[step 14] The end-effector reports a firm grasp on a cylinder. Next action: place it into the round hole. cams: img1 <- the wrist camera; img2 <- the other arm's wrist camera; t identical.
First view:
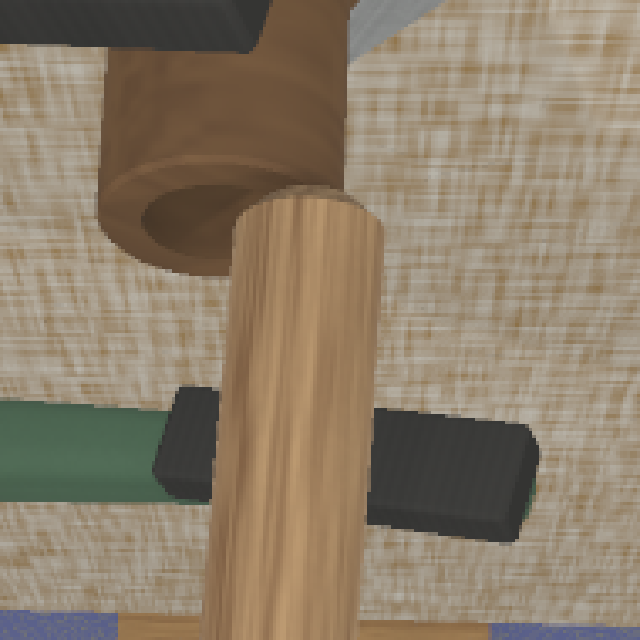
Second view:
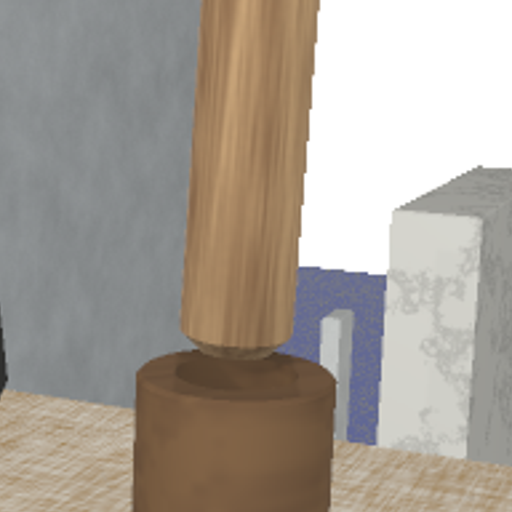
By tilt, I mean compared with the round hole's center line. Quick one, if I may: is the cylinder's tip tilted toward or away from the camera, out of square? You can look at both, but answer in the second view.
Away
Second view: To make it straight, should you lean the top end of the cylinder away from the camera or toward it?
away
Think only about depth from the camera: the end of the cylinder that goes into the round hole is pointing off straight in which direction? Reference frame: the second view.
Away from the camera
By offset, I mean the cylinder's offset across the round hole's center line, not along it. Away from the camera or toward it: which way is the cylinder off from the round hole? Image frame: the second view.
away
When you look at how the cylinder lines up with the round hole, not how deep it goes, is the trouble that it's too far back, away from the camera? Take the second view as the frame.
Yes
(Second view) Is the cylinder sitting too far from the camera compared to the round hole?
Yes
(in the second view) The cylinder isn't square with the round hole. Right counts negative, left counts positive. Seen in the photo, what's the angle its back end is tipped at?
-2°
